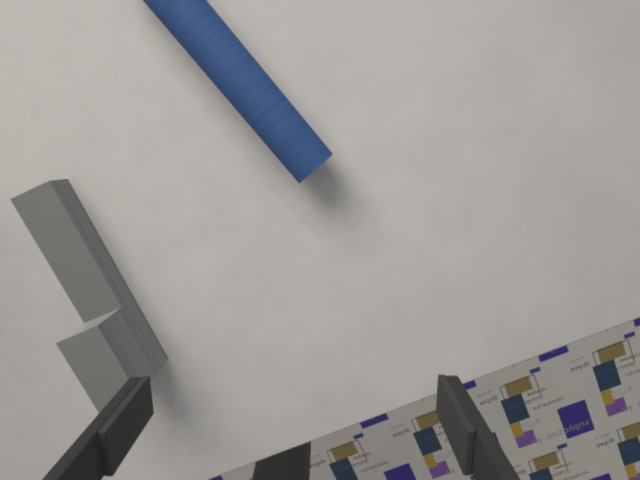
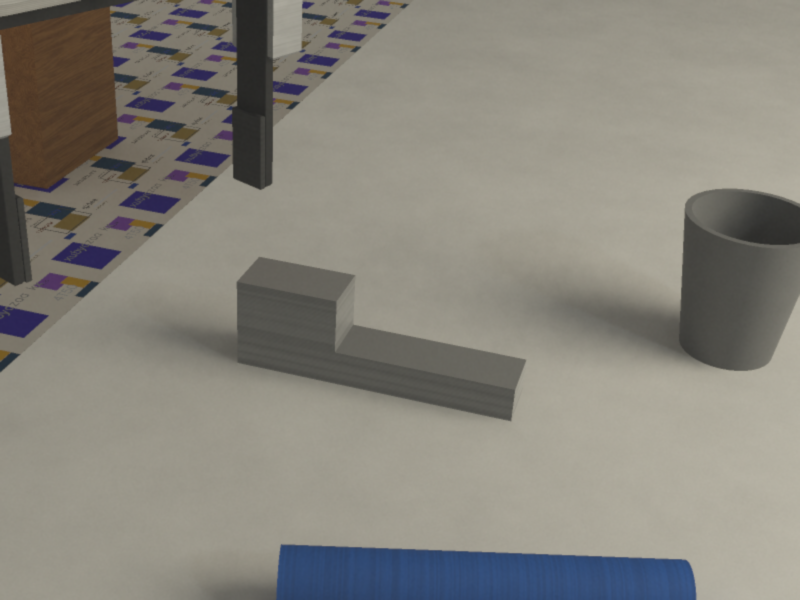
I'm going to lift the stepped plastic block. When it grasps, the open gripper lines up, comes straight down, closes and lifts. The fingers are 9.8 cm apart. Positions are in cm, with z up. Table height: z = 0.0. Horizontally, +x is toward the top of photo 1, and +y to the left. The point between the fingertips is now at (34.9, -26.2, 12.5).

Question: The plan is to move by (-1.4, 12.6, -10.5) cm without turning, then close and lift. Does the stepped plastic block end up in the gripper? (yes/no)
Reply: no
